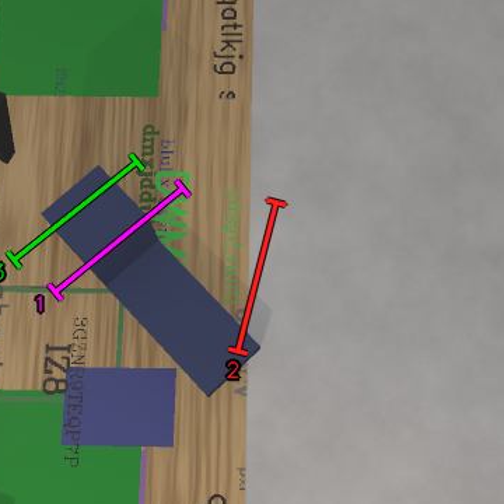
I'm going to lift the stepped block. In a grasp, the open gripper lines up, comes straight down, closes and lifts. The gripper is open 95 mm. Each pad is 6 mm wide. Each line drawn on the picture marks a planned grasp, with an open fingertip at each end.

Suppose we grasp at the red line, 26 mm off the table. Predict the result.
The fingers miss it, and close on air.
